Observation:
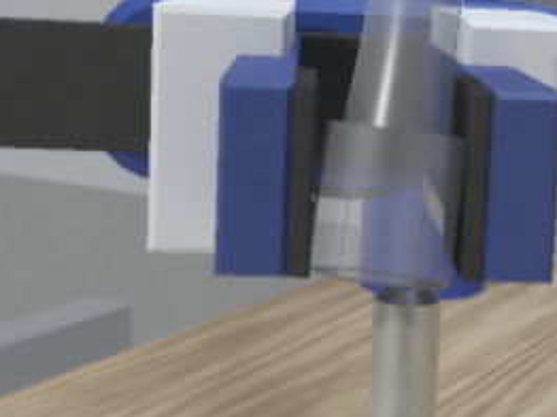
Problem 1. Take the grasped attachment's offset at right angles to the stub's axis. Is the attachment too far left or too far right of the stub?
left
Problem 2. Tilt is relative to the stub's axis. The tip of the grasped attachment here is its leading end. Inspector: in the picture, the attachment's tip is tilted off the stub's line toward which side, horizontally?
Left
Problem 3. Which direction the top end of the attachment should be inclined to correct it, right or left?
It should be inclined to the left.
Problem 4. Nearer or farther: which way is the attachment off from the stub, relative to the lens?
Nearer
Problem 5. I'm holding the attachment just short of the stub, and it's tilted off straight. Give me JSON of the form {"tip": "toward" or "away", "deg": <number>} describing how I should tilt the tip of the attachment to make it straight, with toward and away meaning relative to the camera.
{"tip": "away", "deg": 7}
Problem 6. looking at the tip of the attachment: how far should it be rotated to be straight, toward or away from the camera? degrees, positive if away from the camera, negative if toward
+7°
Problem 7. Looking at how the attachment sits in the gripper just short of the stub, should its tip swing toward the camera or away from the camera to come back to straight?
Its tip should swing 7° away from the camera.
